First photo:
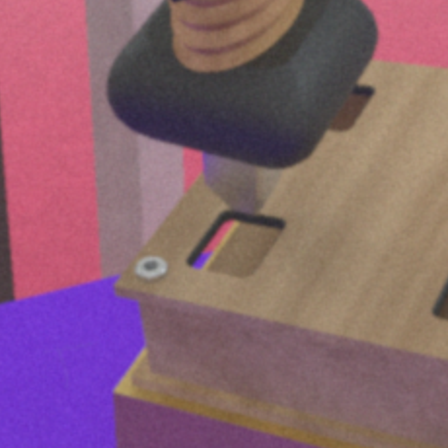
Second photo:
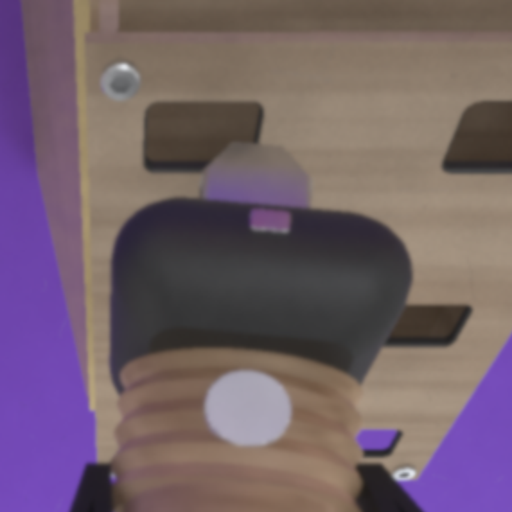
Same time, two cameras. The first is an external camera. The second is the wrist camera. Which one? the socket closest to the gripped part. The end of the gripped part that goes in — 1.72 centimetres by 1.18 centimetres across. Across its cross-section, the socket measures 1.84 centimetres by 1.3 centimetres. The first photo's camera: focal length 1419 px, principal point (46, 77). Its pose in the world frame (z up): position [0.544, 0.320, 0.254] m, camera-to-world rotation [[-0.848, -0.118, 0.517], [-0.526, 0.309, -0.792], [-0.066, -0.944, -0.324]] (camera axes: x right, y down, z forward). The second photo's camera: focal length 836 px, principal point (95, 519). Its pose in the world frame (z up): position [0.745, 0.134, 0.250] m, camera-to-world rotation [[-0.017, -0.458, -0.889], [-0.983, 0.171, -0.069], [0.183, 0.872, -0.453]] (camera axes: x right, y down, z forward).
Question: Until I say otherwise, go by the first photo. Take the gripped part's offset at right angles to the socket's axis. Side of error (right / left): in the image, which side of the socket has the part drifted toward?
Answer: Right

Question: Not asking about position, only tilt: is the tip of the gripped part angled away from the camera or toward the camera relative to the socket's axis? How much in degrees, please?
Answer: Away, 8 deg

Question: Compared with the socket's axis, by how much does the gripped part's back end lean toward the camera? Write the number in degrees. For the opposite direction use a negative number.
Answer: 8

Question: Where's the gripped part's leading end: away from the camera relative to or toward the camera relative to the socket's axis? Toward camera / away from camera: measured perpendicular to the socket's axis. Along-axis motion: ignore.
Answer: Away

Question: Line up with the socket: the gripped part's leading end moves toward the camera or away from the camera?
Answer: Toward

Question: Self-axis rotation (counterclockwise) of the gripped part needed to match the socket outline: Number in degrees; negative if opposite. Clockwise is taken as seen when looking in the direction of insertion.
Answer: 1

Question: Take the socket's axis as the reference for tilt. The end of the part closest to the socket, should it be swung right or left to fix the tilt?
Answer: It should be swung right.

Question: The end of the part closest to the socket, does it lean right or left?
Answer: It leans left.

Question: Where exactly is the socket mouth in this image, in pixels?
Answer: (236, 242)

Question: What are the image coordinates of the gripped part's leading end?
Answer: (252, 197)

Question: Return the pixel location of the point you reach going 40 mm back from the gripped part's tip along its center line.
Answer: (241, 29)

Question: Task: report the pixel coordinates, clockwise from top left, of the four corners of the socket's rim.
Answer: (225, 209), (286, 220), (248, 277), (185, 264)

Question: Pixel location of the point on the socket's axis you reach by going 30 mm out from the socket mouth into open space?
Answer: (218, 108)

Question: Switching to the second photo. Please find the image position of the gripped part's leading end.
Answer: (254, 157)

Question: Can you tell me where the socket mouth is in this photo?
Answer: (201, 139)

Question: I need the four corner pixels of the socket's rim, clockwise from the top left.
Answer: (148, 104), (262, 104), (250, 171), (145, 171)

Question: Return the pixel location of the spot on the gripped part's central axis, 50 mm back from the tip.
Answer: (237, 425)

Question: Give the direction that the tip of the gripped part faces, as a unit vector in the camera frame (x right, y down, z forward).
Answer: [0.12, -0.92, 0.36]

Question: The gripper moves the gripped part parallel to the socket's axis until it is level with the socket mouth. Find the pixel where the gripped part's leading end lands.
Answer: (252, 139)

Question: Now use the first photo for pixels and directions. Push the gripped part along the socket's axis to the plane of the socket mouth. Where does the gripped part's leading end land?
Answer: (254, 216)
